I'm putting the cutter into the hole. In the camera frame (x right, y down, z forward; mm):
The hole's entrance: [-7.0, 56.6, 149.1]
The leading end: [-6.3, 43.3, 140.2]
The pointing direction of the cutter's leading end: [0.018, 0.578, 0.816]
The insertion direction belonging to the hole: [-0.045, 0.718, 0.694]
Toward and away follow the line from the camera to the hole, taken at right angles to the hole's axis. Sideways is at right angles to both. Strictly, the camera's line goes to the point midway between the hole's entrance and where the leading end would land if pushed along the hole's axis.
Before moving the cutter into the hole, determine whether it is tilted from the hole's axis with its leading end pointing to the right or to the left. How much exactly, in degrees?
right, 4°
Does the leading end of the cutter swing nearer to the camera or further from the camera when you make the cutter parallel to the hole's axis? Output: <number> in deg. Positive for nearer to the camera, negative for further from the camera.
11
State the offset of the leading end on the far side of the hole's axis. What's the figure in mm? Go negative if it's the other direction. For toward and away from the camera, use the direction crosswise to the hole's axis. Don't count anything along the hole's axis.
2.9
